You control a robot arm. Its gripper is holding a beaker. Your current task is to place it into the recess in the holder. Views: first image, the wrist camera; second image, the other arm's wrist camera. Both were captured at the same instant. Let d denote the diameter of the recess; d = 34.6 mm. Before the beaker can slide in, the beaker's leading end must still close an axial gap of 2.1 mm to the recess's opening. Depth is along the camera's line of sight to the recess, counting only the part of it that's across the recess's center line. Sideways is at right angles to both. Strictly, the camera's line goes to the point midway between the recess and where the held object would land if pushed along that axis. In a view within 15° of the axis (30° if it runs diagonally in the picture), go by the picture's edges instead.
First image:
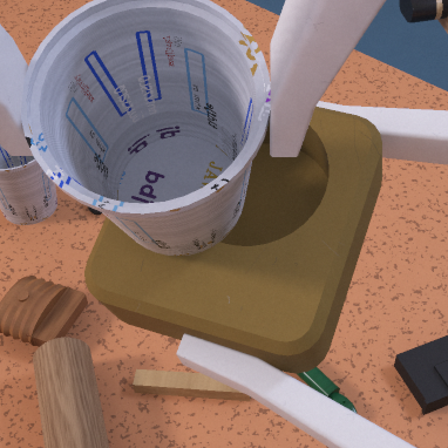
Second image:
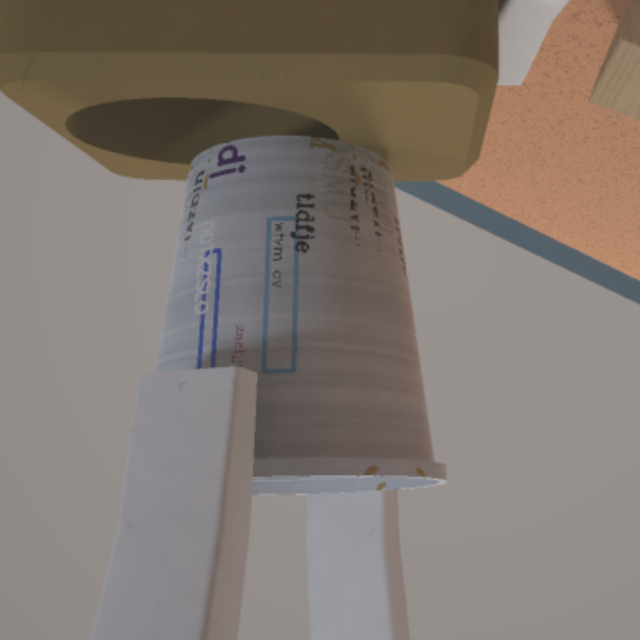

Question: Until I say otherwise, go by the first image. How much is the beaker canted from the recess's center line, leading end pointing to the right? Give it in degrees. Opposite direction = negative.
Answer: -4.8
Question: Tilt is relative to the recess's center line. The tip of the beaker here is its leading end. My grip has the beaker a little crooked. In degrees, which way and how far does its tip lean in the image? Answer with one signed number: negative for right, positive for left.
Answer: 4.8°
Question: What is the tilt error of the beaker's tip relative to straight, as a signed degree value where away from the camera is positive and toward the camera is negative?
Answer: +6.7°
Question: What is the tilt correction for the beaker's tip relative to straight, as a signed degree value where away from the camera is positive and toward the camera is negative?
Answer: -6.7°
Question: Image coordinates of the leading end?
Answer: (179, 193)
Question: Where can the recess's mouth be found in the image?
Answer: (250, 173)
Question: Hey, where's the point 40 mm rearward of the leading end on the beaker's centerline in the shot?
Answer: (149, 105)
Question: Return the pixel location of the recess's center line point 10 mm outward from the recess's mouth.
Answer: (243, 151)
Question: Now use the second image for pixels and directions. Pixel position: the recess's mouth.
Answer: (206, 136)
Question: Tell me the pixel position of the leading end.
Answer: (292, 174)
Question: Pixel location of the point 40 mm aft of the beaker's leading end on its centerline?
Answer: (289, 460)
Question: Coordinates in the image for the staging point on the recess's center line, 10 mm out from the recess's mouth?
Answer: (203, 211)
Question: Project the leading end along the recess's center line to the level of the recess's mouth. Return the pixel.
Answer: (292, 159)
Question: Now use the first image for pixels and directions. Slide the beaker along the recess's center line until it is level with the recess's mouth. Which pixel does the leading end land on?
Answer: (182, 197)
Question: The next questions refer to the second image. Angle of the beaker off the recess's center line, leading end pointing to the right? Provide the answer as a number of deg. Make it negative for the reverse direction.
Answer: -0.4
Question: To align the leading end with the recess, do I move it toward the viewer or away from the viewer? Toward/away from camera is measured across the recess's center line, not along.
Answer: Toward
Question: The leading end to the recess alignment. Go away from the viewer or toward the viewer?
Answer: Toward
